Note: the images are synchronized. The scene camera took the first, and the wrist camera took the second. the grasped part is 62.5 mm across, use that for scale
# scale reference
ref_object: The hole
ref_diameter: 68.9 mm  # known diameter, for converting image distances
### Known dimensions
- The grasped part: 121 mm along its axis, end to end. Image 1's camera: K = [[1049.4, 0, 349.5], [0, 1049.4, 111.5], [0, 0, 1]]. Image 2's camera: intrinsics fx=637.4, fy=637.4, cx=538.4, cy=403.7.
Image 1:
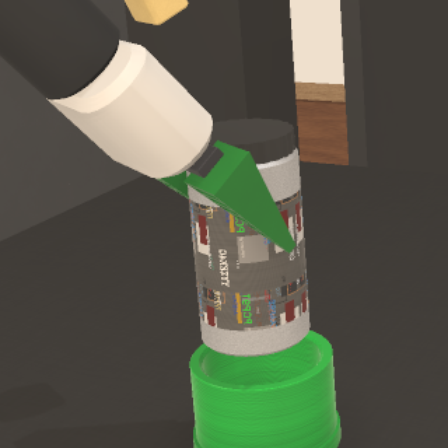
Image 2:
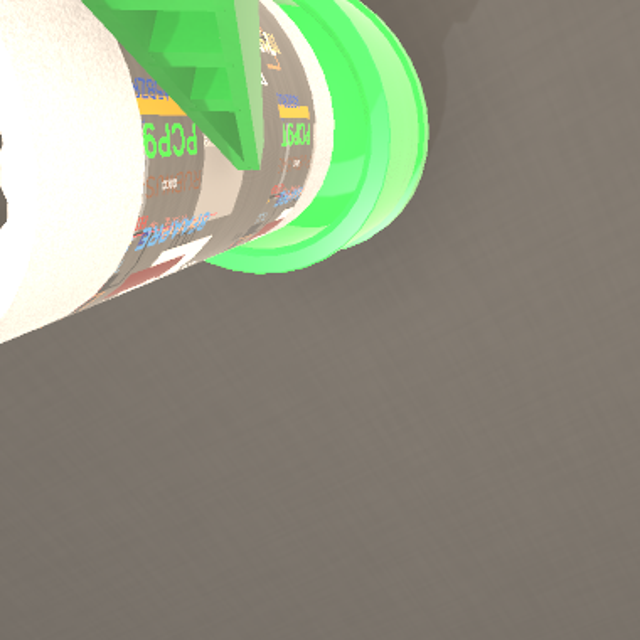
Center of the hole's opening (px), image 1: (261, 355)
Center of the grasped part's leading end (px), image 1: (256, 333)
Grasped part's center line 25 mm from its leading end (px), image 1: (253, 293)
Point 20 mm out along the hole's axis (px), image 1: (258, 323)
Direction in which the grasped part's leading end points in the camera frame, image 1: [0.05, 0.97, 0.23]
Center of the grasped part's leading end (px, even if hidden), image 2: (211, 112)
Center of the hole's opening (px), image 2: (238, 122)
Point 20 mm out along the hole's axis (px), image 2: (203, 122)
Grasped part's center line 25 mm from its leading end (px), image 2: (157, 110)
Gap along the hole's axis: 14.5 mm
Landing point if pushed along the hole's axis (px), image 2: (236, 113)
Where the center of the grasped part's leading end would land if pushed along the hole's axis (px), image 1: (258, 356)
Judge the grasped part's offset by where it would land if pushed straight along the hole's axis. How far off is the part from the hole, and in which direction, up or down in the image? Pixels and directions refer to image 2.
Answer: 2.4 mm up
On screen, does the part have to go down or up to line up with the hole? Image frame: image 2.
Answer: Down
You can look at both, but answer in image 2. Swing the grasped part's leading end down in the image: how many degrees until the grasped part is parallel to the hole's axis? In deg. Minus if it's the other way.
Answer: 0
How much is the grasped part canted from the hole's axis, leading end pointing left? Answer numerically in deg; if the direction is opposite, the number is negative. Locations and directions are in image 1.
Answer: 0
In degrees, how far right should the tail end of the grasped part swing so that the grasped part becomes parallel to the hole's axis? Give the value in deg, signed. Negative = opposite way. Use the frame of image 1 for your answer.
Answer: 0
